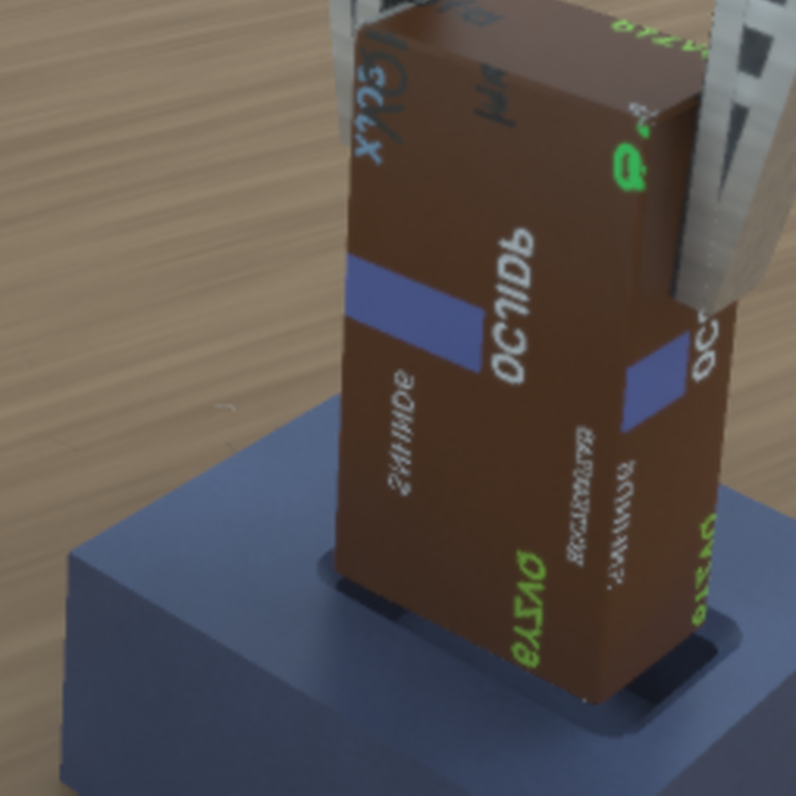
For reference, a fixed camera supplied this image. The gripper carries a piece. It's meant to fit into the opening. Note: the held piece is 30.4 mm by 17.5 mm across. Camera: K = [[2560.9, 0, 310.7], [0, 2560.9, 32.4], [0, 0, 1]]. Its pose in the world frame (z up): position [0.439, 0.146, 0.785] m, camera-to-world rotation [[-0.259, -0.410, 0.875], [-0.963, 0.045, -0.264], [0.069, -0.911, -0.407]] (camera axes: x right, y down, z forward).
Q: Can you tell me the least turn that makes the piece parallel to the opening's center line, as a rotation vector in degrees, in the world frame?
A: [2, -3, 0]
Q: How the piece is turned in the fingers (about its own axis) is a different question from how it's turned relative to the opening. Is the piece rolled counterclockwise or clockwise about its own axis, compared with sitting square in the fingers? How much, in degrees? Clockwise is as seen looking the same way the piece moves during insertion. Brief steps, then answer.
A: Across its tip, its midline runs from (393, 538) to (649, 665)
Square in the fingers, that would run from (393, 538) to (649, 665)
So it's rolled about 0°
Final answer: 0 deg
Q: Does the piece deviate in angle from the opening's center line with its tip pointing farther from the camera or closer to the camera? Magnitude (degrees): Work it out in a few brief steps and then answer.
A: If it were straight, the piece would be seen about 54° from end-on
It's seen about 56° from end-on
Its back end leans 56 - 54 = 2° farther from the camera, so its tip points closer to the camera
Final answer: closer, 2 deg
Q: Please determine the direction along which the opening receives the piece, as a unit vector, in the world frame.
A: [0.00, 0.00, -1.00]
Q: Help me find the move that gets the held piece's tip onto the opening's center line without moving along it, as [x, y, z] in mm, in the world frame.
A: [1.7, -1.8, 0.0]
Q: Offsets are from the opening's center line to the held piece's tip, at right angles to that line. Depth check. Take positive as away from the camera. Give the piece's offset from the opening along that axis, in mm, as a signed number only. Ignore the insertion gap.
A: -2.3
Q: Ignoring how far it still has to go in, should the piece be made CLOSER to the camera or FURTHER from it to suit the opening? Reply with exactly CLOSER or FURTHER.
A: FURTHER
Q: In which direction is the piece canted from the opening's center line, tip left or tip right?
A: right
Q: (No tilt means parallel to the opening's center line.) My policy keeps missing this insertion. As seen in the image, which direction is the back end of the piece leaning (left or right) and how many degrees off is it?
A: Left, 3 degrees
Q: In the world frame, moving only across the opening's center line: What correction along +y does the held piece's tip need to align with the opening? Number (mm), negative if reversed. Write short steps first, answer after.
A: Move right ≈ 1.0 mm, along [-0.40, -0.92, 0.00]
Move farther from the camera ≈ 2.3 mm, along [0.92, -0.40, 0.00]
y: 1.0 × -0.92 + 2.3 × -0.4 = -1.8 mm
Final answer: -1.8
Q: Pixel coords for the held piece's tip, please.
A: (516, 599)
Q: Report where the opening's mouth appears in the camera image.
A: (526, 600)
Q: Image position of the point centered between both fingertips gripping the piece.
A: (542, 211)
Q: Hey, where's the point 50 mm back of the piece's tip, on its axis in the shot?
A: (551, 101)
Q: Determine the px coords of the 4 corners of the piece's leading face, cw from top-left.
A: (337, 573), (446, 504), (699, 625), (595, 706)
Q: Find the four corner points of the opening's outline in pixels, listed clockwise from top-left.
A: (329, 569), (452, 488), (727, 631), (612, 727)
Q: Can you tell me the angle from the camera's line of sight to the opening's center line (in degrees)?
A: 54 deg
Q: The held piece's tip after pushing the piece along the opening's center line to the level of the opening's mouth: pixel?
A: (514, 613)
